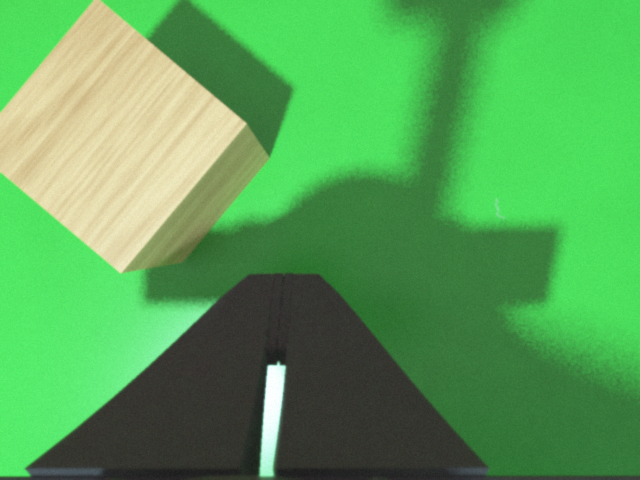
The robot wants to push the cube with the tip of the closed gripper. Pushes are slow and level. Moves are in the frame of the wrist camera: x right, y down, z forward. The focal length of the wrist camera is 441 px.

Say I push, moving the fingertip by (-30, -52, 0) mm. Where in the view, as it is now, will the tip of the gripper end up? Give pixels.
(168, 80)

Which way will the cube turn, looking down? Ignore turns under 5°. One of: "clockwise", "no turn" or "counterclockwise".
counterclockwise
